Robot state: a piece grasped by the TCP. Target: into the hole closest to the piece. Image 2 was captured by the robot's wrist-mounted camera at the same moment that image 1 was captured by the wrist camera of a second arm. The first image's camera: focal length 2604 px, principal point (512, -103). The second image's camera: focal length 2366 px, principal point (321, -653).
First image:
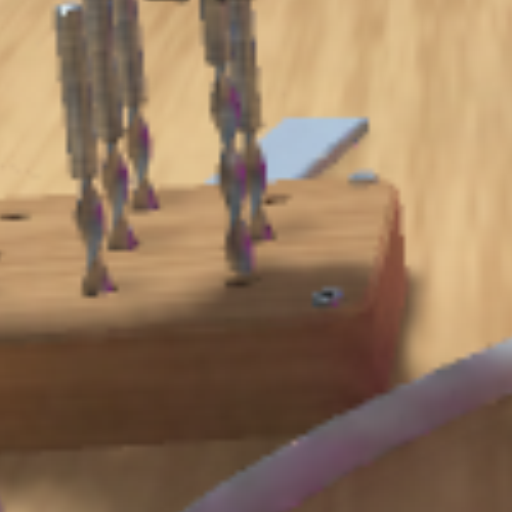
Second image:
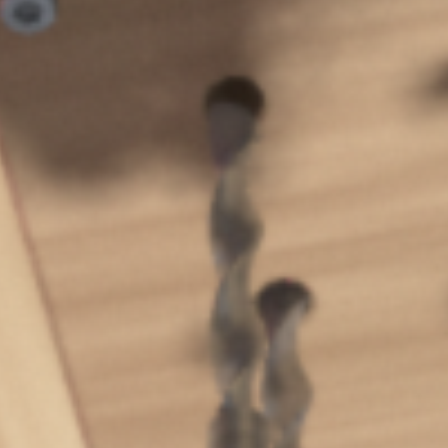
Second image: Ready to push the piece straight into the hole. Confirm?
Yes. It's lined up and straight, so push it straight in.

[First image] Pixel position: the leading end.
(240, 271)

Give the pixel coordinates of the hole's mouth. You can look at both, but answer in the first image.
(241, 280)

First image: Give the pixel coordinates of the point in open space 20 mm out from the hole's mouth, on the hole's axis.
(227, 131)

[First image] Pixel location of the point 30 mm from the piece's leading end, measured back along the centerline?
(218, 46)

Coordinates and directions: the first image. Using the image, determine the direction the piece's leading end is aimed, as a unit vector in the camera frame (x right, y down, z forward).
[0.08, 0.98, 0.16]

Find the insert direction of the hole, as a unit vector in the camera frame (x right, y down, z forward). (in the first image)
[0.07, 0.98, 0.16]

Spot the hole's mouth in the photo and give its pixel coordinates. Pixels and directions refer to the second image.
(235, 103)

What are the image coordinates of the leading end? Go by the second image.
(235, 115)

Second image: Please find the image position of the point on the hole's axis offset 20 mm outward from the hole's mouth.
(236, 312)

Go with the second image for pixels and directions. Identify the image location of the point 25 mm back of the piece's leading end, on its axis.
(238, 388)

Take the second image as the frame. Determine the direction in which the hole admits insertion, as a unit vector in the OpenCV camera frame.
[-0.04, -0.37, 0.93]

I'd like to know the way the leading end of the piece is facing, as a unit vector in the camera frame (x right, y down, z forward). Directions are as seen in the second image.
[-0.04, -0.37, 0.93]

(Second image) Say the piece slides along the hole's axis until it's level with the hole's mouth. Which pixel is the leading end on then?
(235, 103)

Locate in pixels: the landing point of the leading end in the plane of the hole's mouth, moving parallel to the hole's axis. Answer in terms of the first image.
(241, 280)
